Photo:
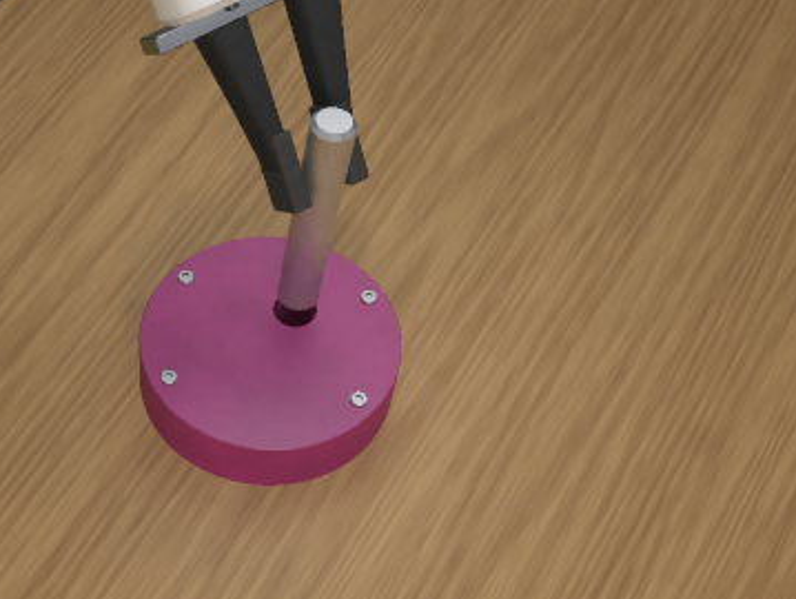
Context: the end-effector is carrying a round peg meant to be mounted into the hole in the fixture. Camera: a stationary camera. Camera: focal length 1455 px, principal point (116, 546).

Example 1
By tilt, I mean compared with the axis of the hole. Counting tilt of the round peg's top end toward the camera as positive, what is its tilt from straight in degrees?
-4°

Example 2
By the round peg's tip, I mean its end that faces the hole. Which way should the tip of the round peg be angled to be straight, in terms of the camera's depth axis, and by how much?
Away from the camera, 4°

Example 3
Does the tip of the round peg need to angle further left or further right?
Further right
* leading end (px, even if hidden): (297, 297)
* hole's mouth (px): (294, 309)
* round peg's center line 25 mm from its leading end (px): (306, 254)
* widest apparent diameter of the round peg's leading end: 32 px
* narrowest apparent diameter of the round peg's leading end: 24 px
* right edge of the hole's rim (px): (316, 311)
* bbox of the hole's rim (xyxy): [273, 291, 316, 327]
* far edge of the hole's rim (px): (297, 292)
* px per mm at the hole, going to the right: 2.5
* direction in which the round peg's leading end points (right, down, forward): [-0.04, 0.52, 0.85]
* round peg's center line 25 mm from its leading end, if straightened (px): (302, 257)
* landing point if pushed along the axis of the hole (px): (295, 309)
